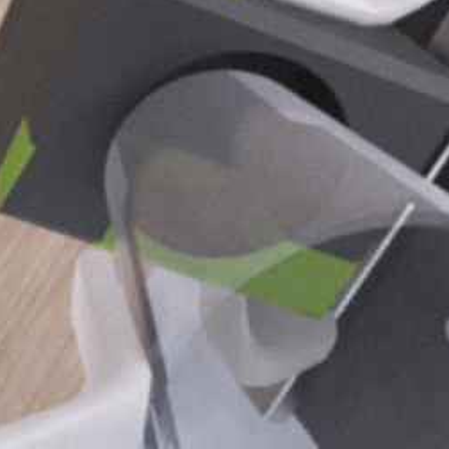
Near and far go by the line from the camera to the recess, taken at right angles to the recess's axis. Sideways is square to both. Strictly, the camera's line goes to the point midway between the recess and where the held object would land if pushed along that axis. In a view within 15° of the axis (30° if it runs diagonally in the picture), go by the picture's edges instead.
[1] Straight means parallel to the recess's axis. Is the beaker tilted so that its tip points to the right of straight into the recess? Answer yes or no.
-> no

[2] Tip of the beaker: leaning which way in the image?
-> Left

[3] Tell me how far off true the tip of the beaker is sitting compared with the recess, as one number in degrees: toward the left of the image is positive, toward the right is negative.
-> 3°

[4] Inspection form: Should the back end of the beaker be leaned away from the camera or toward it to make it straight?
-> The back end should be leaned 2° away from the camera.

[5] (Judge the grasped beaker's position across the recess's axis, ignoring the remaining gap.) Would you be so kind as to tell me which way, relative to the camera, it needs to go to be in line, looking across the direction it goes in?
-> Away from the camera

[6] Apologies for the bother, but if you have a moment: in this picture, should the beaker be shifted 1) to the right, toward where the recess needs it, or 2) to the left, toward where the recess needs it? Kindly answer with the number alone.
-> 1

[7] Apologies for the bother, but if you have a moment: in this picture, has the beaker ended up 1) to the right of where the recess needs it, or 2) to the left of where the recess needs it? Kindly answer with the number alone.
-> 2
